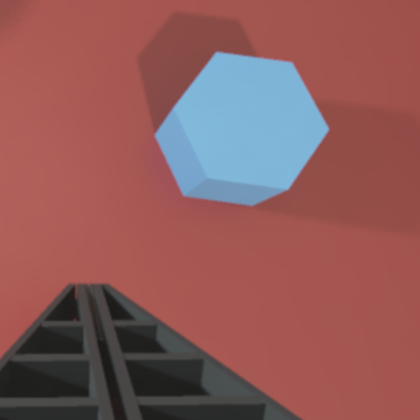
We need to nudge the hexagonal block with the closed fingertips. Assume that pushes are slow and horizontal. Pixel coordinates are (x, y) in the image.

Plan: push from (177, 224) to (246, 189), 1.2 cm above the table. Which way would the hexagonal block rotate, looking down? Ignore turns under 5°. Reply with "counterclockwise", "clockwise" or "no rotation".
counterclockwise
